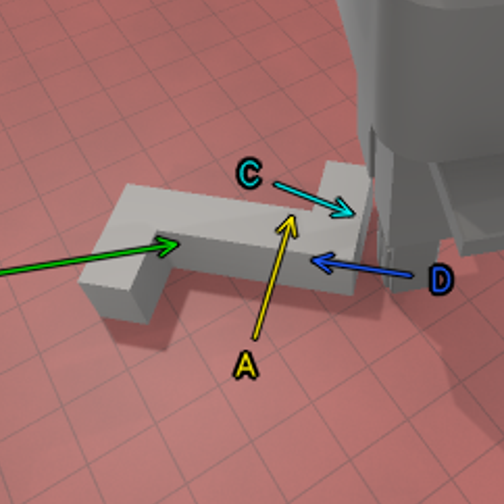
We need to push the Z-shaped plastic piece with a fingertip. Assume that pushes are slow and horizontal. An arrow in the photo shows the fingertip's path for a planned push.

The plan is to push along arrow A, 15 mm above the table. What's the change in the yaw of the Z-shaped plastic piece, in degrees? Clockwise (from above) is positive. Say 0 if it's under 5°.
-30
